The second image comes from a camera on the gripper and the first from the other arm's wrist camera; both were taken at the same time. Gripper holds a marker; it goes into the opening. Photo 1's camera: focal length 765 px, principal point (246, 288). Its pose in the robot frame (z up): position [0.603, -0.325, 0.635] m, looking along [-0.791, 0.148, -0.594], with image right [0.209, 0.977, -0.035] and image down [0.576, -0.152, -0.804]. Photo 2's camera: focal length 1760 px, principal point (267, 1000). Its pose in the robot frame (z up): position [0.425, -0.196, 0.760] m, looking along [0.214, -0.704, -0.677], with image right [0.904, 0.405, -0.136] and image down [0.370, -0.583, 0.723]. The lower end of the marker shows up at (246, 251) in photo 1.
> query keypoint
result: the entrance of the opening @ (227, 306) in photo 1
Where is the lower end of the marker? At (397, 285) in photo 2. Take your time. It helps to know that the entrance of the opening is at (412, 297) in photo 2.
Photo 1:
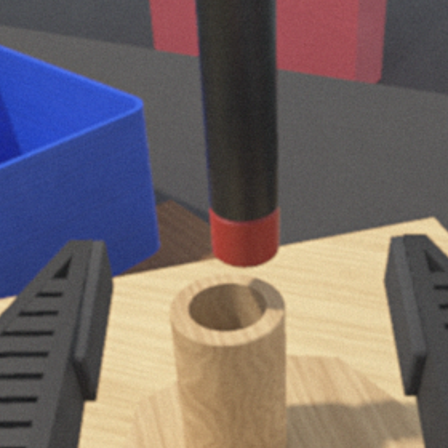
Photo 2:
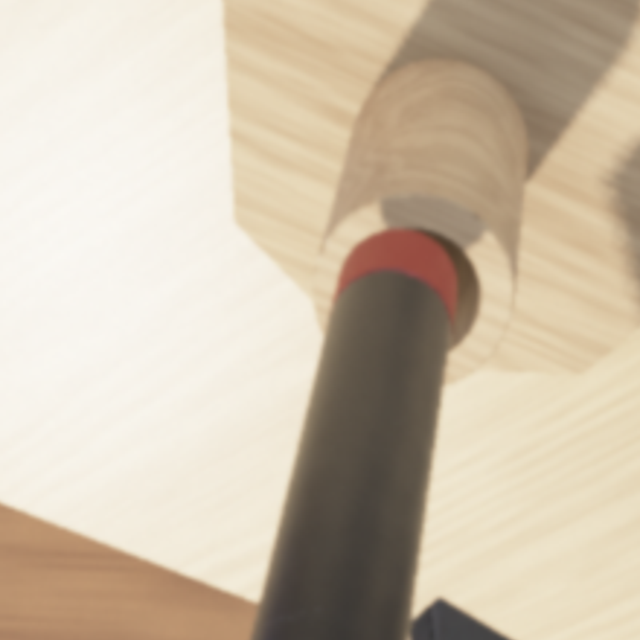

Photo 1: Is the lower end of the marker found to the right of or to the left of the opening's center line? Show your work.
Leading end at (246, 251), opening at (227, 306)
Gap along the axis ≈ 12.1 mm
Pushed straight in, it lands at (247, 292)
Its miss has a component of 21.1 px to the right
Scale that way ≈ 4.1 px/mm
Offset = 21.1 / 4.1 = 5.1 mm
=> right

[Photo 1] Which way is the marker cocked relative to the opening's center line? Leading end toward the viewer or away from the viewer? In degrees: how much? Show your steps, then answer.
If it were straight, the marker would be seen about 56° from end-on
It's seen about 56° from end-on
Its rear end leans 56 - 56 = 0°
=> 0 deg

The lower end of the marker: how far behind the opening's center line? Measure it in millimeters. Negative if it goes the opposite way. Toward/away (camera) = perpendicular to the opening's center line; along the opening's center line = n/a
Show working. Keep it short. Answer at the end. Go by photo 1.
Photo 1: leading end at (246, 251), opening at (227, 306)
Photo 2: leading end at (397, 285), opening at (412, 297)
Let g be the gap along the axis, d the offset away from photo 1's camera, and s the offset to the right in photo 1
s ≈ 5.1 mm
In photo 1 it looks 12.7 mm out along the axis: 0.79 g + 0.61 d - 0.01 s = 12.7
In photo 2 it looks -2.2 mm across the axis (right is positive): -0.89 d + 0.46 s = -2.2
Solving: g = 12.2 mm, d = 5.1 mm
=> 5.1
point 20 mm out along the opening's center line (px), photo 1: (223, 236)
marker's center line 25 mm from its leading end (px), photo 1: (242, 156)
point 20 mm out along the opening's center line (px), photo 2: (400, 366)
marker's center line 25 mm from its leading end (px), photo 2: (380, 377)
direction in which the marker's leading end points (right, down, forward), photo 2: [0.14, -0.72, 0.68]
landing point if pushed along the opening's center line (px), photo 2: (405, 245)

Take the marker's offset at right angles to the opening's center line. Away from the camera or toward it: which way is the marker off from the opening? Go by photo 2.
toward

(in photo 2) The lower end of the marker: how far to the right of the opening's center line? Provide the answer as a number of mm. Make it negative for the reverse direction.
-2.2

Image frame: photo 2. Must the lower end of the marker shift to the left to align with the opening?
no

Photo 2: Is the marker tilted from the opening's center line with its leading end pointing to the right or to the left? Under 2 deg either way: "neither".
neither
